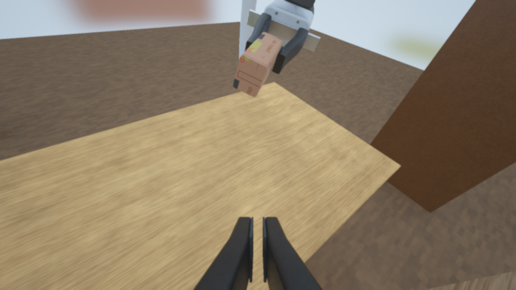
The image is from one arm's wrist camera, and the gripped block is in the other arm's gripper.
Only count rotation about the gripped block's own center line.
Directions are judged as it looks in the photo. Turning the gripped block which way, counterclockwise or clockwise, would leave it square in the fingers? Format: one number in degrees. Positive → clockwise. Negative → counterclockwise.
-4
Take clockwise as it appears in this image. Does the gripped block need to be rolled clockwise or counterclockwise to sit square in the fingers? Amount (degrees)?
counterclockwise, 4 degrees
